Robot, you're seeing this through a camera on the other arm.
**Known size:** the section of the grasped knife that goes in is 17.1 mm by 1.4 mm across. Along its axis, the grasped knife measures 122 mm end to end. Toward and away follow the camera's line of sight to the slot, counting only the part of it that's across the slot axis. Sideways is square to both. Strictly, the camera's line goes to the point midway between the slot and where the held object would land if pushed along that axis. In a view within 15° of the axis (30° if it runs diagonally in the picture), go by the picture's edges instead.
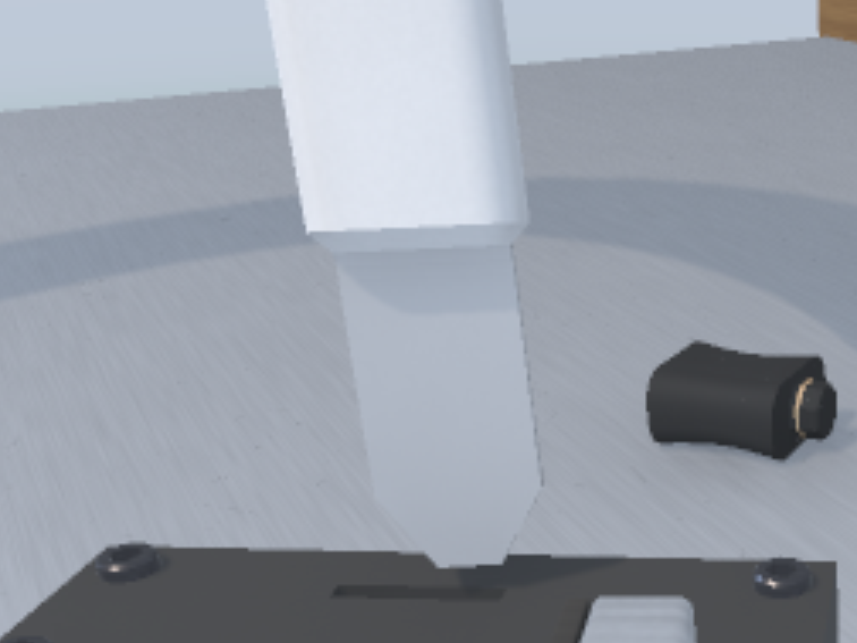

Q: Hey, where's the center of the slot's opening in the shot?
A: (418, 592)

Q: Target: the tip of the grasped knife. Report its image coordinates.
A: (470, 565)

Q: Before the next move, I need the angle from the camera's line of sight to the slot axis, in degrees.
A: 62°

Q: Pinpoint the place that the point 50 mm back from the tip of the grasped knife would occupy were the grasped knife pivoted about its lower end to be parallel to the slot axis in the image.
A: (375, 54)

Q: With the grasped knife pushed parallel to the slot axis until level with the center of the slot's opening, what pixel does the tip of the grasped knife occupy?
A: (475, 591)

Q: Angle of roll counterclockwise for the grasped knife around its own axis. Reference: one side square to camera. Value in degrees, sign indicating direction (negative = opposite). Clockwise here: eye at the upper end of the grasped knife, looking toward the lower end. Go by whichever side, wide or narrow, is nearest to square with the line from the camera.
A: -14

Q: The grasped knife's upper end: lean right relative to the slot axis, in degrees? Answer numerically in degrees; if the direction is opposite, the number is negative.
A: 2

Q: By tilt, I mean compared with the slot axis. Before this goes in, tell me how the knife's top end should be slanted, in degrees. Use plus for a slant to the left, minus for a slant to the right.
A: +2°

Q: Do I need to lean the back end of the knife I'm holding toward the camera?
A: Yes.

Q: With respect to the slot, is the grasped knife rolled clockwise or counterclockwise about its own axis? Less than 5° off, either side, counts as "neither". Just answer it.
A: counterclockwise

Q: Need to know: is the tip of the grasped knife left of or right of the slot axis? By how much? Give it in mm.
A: right, 5.8 mm

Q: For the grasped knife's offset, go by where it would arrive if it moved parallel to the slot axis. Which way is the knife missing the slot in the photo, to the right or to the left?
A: It's missing it to the right.
